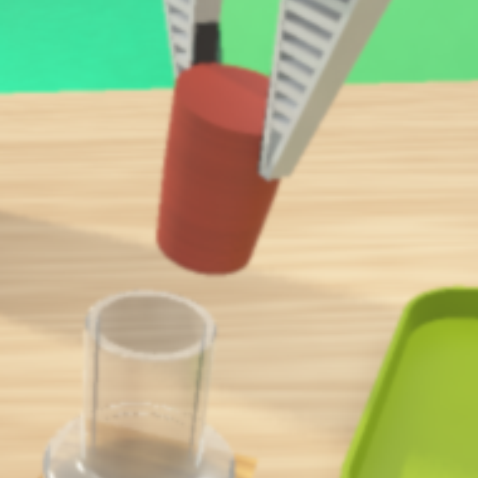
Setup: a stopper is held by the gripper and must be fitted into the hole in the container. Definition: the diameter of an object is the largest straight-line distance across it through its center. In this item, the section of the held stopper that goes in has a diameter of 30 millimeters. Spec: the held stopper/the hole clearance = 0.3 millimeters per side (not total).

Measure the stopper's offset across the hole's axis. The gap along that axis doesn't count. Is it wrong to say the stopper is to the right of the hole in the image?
No
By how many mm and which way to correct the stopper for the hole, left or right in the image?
12.3 mm left
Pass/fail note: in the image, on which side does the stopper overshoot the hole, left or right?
Right
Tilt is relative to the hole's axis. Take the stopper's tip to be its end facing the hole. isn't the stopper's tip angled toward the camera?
no
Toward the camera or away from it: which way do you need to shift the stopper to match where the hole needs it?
Toward
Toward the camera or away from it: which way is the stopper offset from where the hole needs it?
Away
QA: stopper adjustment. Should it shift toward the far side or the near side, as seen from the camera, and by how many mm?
Near side, 6.0 mm
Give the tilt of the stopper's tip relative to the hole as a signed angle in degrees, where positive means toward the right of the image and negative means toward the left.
-6°
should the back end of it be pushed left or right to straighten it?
left
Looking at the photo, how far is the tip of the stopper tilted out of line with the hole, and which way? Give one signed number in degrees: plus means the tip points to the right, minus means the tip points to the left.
-6°
